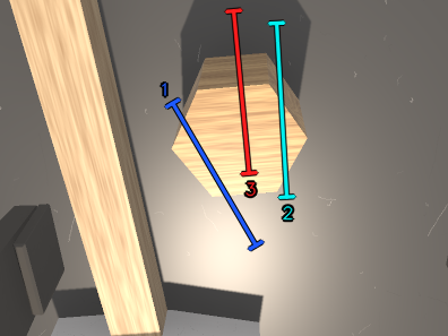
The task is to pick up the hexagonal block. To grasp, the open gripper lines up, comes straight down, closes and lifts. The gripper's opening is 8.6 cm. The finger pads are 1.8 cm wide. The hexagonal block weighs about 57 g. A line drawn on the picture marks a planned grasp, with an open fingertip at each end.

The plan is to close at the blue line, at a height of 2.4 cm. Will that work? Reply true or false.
false
